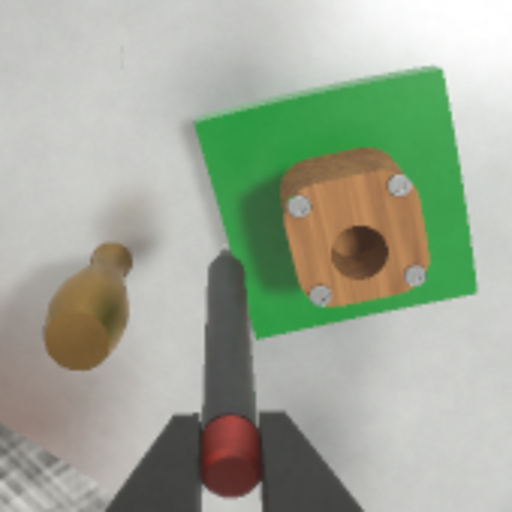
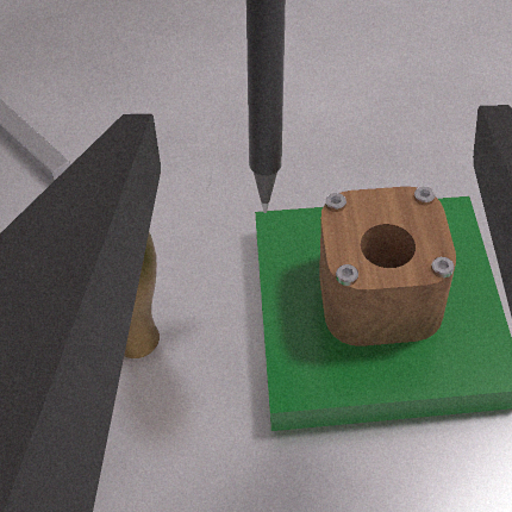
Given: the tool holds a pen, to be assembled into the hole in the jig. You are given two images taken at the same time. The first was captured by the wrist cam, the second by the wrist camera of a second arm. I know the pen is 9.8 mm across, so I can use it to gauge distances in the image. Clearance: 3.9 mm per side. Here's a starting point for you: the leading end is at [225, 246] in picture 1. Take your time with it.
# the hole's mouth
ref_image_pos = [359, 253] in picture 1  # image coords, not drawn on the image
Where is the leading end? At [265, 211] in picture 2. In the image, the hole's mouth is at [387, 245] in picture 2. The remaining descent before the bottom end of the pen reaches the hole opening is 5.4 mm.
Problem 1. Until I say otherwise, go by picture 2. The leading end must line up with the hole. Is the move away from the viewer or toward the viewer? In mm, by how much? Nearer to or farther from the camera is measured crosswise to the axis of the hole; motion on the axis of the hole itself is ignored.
7.7 mm toward

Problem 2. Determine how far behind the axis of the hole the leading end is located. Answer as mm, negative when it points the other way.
7.7

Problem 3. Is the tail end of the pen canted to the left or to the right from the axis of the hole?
right

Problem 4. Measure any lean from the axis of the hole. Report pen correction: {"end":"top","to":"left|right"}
{"end":"top","to":"left"}

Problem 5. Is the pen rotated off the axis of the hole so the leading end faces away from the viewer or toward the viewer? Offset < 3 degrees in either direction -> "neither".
neither

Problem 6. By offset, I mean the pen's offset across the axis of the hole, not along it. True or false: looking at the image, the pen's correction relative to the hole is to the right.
True

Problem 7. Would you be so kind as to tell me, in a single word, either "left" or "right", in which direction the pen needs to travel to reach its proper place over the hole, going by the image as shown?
right

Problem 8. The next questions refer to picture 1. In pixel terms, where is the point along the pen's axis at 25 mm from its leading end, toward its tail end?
[226, 275]

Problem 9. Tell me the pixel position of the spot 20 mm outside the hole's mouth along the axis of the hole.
[369, 277]

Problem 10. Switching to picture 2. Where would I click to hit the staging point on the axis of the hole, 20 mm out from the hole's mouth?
[393, 205]

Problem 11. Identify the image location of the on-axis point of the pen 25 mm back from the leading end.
[265, 157]

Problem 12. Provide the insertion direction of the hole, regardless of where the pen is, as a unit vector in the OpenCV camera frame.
[-0.01, 0.67, 0.75]

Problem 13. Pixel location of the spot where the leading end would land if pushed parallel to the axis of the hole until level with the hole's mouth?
[265, 222]

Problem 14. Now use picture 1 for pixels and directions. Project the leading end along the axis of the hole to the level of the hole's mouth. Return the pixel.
[225, 241]
